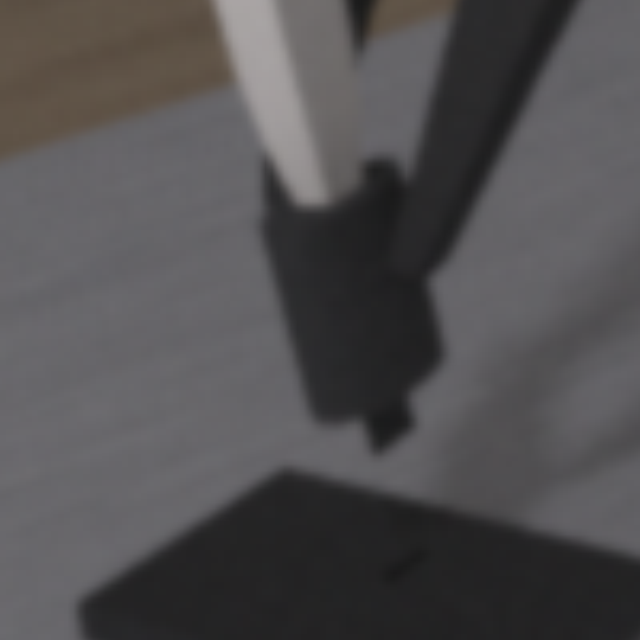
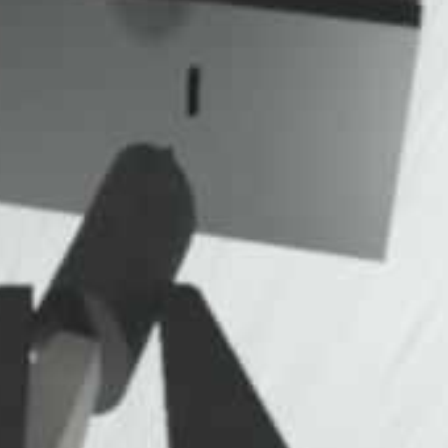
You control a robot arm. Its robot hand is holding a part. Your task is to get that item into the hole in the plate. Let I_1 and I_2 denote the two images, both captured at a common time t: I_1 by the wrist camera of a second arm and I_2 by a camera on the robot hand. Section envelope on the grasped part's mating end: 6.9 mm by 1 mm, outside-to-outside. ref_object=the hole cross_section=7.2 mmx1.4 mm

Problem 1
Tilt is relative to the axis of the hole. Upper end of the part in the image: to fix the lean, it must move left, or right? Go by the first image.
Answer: right

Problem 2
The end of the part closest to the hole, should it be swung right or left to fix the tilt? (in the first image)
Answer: It should be swung left.

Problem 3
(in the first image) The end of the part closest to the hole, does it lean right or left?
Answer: It leans right.

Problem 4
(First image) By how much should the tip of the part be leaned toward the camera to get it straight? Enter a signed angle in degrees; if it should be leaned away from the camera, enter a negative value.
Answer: -2.0°

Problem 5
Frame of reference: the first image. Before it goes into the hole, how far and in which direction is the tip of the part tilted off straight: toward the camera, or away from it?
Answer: 2.0° toward the camera
